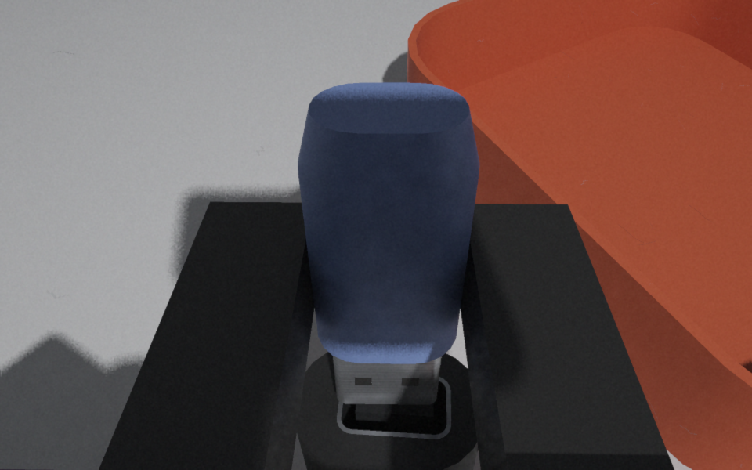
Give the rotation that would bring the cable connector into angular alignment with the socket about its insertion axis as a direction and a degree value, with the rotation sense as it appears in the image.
clockwise 3 deg

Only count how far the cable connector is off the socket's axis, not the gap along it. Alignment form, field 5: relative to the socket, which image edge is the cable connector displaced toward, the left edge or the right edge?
Left edge

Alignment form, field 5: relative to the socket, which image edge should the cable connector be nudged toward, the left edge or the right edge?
Right edge

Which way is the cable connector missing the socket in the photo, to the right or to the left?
It's missing it to the left.

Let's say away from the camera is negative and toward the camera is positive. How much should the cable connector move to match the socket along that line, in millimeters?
+2 mm

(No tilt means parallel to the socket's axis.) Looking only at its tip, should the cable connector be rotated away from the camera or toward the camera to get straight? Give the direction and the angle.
Away from the camera, 3°
